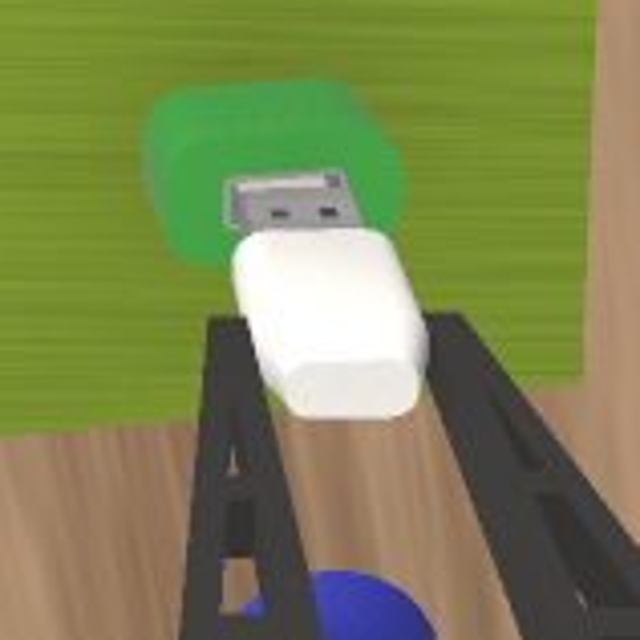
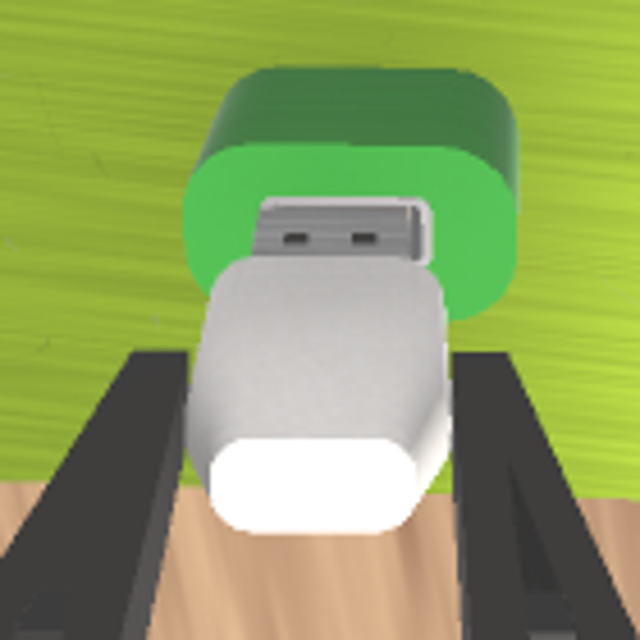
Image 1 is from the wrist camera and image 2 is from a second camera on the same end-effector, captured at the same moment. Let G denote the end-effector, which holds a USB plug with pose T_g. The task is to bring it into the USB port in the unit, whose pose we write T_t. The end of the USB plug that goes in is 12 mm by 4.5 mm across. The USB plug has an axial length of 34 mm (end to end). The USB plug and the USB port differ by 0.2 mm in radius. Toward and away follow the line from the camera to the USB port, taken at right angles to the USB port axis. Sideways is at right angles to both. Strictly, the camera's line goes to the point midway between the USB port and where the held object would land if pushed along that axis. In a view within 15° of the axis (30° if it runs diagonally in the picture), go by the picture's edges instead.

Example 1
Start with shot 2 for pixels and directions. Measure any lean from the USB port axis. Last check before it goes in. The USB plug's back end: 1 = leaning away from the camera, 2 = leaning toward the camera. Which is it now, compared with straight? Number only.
2

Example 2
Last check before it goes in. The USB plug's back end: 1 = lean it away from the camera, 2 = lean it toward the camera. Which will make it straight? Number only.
1

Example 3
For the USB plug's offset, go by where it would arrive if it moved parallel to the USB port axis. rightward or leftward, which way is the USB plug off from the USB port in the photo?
leftward

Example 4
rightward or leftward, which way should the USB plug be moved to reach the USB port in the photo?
rightward

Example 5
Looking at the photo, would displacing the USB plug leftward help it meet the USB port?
No

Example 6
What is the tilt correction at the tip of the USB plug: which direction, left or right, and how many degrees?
Right, 3.7°

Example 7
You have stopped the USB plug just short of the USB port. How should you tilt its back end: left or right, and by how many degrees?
Left, 3.7°

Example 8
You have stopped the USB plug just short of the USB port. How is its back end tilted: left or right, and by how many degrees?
Right, 3.7°
